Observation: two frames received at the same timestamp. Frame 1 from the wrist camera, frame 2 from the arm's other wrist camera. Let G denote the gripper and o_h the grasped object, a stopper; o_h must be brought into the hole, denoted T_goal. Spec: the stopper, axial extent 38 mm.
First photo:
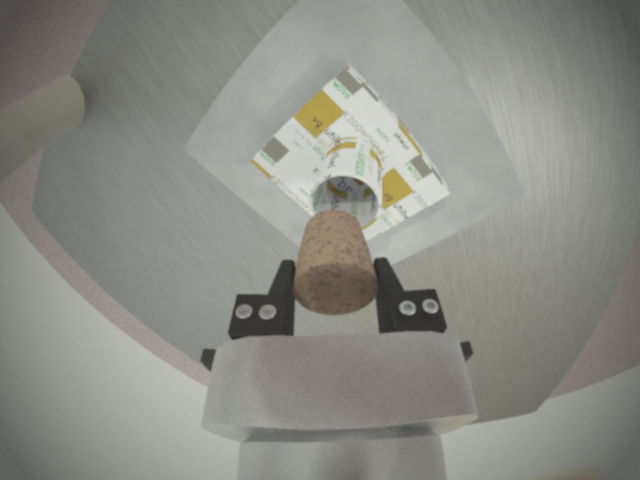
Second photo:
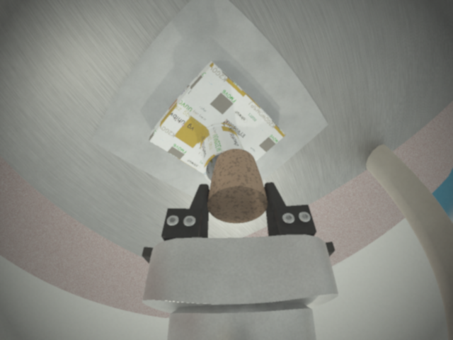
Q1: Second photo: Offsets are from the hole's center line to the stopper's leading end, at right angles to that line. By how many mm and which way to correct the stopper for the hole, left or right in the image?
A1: 7.2 mm left
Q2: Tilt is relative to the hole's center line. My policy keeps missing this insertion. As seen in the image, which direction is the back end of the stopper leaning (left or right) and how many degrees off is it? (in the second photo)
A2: Left, 10.6 degrees
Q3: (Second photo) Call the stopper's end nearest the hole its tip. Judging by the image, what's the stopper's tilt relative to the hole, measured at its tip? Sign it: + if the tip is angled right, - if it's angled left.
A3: 10.6°
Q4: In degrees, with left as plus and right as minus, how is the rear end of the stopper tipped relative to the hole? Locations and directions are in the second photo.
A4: +10.6°
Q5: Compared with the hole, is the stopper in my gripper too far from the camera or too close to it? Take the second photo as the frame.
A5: It's too close to the camera.
